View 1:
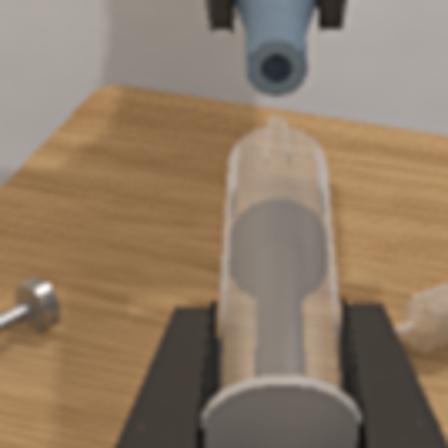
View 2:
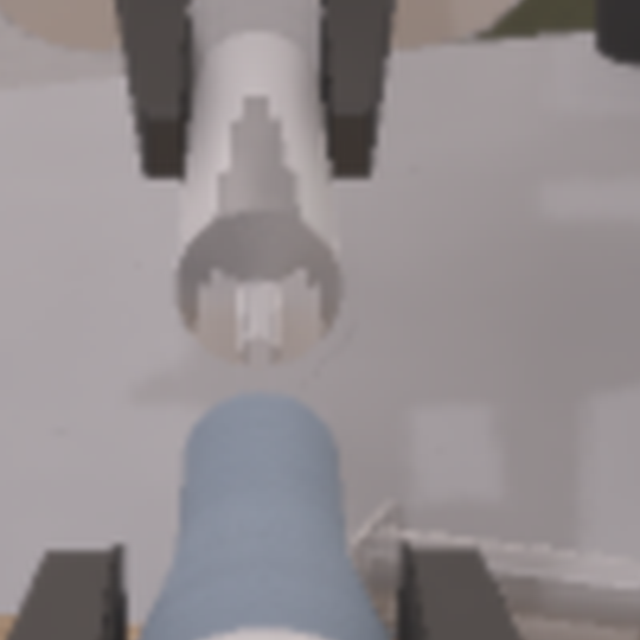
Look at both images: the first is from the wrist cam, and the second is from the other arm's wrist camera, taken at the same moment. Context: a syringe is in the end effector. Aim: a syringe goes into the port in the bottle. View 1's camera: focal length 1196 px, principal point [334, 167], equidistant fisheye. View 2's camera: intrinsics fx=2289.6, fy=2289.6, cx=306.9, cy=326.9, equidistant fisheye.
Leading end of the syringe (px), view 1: [277, 123]
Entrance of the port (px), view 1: [276, 68]
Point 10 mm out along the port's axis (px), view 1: [276, 89]
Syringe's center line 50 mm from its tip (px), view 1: [278, 275]
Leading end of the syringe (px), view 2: [259, 353]
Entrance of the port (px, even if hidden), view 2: [260, 462]
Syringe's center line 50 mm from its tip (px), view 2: [257, 192]
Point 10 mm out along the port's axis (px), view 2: [260, 415]
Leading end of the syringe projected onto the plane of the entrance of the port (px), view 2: [260, 462]
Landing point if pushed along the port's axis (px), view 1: [276, 68]

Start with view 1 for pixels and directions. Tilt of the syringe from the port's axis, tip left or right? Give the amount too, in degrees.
0.0 deg

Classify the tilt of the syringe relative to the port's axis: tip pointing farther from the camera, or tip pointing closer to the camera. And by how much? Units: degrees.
0.0 deg

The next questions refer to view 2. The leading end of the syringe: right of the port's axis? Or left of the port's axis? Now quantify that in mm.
0 mm
